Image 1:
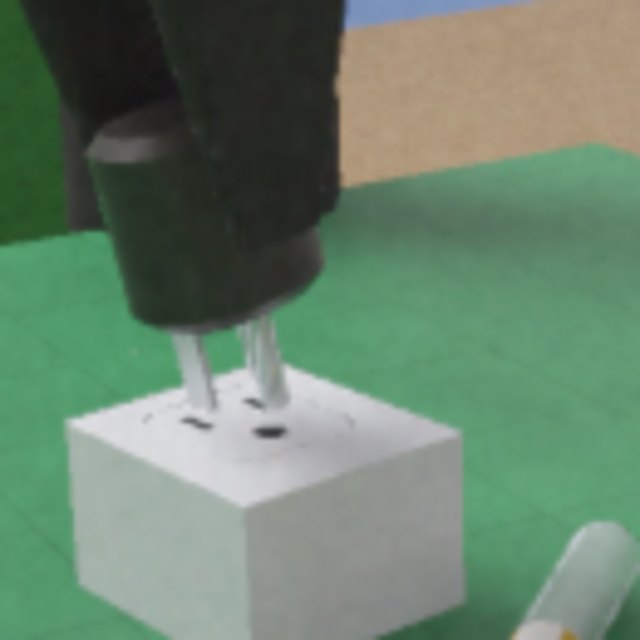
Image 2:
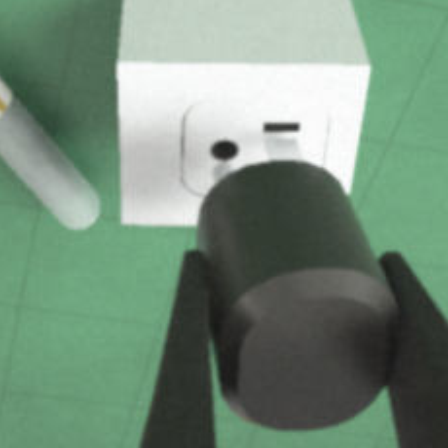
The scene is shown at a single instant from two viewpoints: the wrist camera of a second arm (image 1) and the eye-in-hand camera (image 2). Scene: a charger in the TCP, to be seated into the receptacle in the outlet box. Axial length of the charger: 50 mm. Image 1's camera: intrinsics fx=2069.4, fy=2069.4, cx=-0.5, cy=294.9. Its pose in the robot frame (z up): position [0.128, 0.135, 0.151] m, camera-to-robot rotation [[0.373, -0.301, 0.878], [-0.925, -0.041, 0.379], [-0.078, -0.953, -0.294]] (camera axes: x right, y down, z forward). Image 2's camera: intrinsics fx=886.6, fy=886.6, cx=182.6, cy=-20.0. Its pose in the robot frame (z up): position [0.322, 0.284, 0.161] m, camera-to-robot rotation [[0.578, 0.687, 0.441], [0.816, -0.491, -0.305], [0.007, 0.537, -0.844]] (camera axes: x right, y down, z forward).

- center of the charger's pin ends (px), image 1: (255, 399)
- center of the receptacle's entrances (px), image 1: (247, 422)
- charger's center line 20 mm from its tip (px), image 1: (226, 285)
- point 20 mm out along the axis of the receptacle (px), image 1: (242, 304)
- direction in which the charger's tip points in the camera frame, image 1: [0.26, 0.92, 0.28]
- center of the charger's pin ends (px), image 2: (252, 169)
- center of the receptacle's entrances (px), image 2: (253, 150)
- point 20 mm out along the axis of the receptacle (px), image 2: (262, 227)
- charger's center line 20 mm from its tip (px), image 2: (273, 235)
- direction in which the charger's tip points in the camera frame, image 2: [-0.11, -0.39, 0.91]
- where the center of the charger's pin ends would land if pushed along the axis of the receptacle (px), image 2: (251, 156)
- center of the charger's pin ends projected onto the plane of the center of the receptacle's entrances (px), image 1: (256, 420)

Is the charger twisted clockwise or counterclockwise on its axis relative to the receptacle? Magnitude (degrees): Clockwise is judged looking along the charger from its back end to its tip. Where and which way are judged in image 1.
0°

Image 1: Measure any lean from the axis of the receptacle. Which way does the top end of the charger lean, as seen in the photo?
Left

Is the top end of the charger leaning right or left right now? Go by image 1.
Left

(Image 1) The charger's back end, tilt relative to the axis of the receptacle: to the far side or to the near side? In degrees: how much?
near side, 1°

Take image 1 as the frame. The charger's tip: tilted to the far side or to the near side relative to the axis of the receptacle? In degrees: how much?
far side, 1°

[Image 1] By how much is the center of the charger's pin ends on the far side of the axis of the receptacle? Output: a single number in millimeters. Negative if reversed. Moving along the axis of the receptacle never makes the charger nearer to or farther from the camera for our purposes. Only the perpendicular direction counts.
0.6

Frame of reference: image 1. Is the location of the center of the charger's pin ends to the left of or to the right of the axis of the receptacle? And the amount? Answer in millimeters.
right, 1.4 mm

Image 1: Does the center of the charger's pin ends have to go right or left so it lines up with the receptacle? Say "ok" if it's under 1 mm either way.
left

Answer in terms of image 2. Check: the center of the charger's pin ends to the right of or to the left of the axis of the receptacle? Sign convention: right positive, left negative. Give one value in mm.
-0.6

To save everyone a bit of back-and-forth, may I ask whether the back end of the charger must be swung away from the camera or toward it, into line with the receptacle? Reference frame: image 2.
Away
